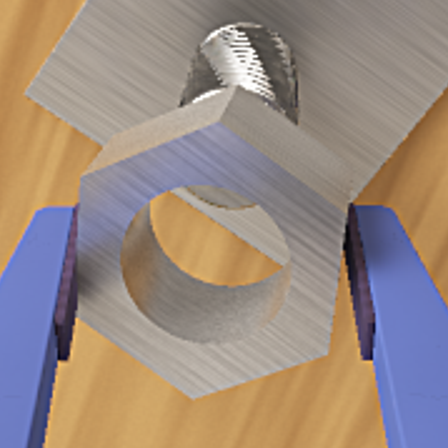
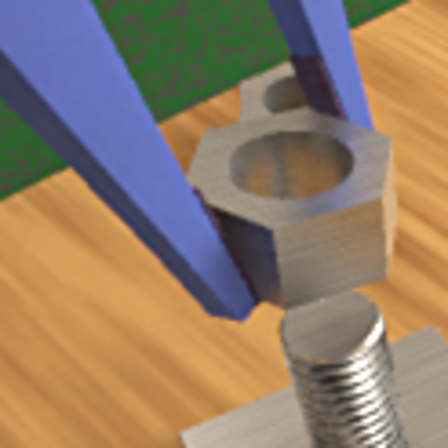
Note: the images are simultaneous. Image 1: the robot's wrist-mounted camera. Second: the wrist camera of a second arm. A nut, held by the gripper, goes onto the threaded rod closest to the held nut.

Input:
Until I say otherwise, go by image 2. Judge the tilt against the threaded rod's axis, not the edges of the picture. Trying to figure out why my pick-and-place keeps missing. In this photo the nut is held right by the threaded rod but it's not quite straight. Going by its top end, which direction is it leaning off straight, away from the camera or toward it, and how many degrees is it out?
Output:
Away from the camera, 3°

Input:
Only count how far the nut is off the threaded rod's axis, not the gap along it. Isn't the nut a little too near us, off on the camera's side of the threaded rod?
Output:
No

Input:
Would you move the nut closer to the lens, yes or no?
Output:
Yes

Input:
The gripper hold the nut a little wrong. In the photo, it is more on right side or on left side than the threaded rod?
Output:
Left side

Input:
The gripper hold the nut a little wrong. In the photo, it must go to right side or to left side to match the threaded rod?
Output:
Right side

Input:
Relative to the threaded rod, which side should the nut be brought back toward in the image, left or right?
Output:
Right

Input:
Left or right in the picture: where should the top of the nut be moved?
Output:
Left
